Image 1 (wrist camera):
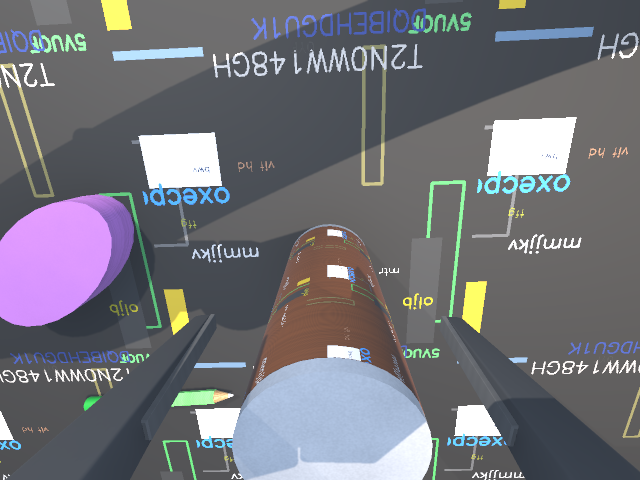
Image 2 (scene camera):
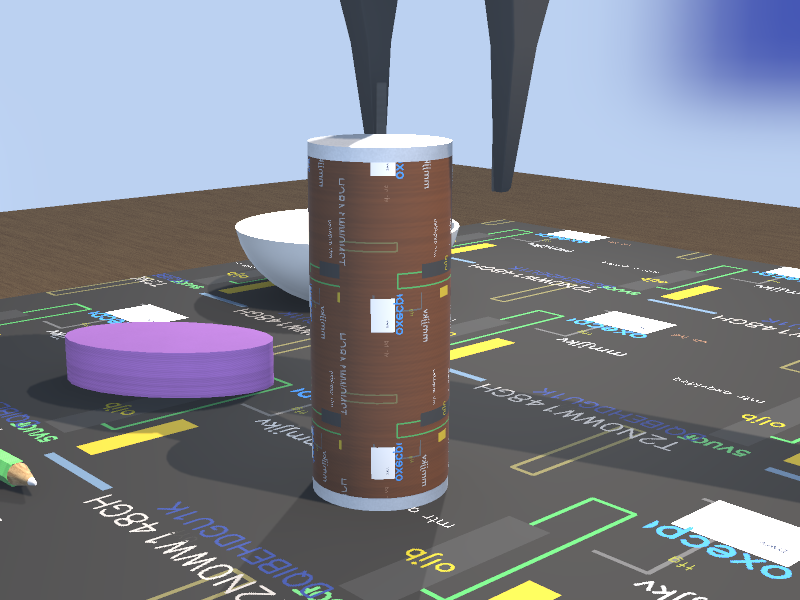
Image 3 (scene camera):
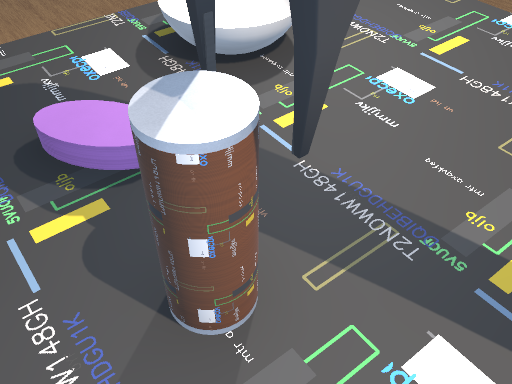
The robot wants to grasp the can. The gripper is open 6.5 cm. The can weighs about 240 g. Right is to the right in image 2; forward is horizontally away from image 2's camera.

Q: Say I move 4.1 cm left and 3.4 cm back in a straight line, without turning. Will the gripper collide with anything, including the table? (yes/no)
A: no
